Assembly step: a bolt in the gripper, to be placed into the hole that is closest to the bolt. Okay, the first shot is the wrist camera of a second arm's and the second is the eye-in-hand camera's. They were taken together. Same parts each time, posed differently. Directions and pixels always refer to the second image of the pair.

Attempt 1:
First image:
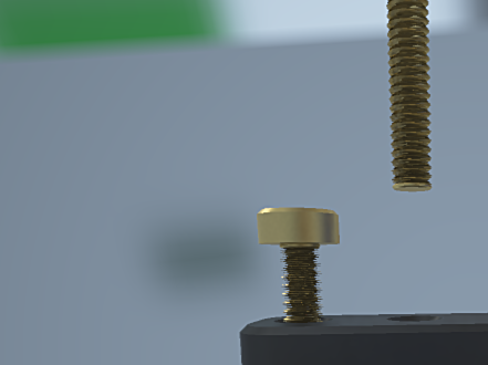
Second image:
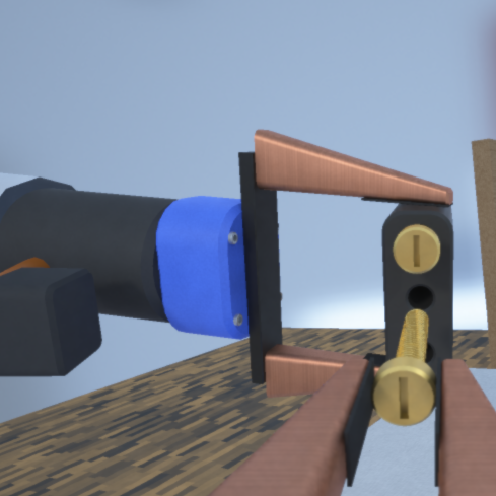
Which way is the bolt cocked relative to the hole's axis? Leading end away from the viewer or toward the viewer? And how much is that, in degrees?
0°
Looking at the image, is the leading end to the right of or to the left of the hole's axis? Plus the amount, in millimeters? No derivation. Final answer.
0.0 mm
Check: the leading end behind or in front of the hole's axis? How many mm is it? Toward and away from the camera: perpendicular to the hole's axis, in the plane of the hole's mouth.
0.0 mm
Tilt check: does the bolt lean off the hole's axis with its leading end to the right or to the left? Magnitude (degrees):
0°
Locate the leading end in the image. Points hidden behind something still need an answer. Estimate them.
(416, 320)

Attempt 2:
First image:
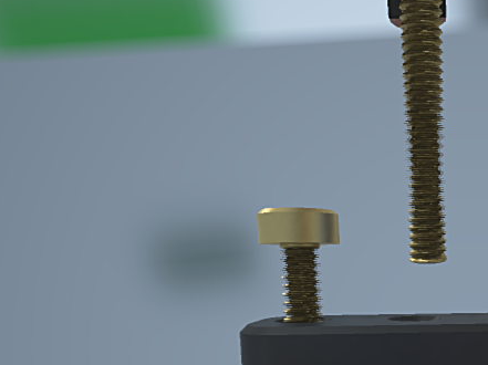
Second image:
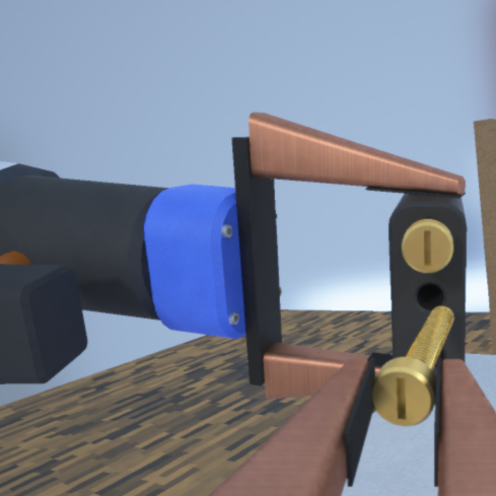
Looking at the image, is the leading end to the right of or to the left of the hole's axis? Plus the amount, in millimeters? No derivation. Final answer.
right, 4.4 mm
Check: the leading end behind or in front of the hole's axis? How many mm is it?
behind, 2.5 mm
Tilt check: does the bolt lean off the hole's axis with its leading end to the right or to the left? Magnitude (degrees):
right, 9°
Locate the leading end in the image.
(442, 316)

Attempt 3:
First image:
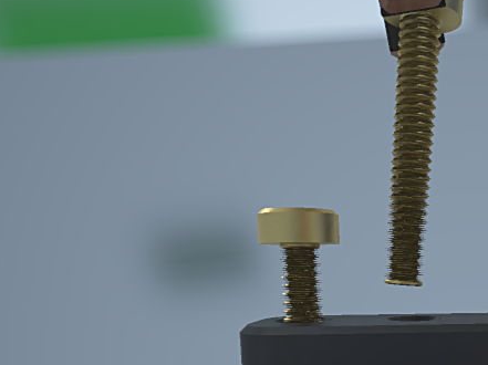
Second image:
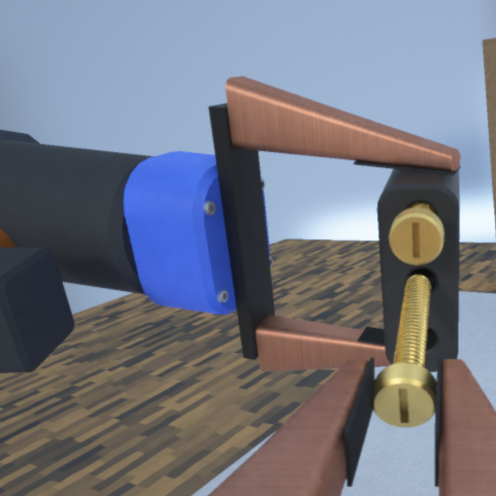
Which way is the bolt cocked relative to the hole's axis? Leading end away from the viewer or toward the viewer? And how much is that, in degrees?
toward, 5°
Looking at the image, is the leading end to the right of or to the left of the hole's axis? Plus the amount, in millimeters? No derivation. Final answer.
left, 1.1 mm
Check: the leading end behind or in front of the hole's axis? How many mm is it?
in front, 2.0 mm
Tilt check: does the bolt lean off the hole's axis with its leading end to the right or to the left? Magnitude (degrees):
left, 1°
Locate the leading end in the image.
(418, 285)
